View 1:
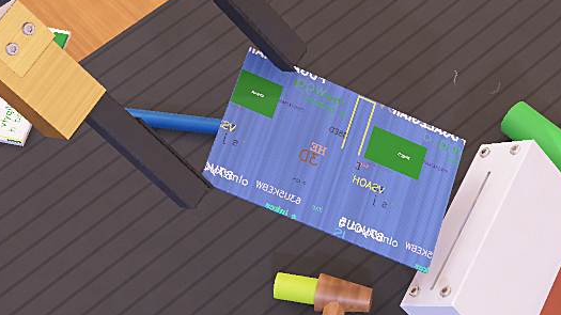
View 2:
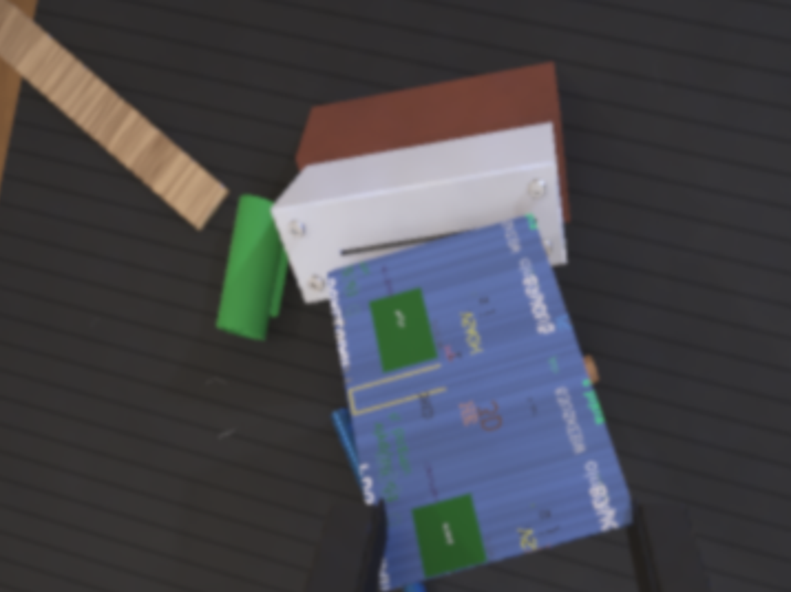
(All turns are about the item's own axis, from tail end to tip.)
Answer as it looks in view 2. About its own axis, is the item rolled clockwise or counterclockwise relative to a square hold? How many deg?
Counterclockwise, 7 deg
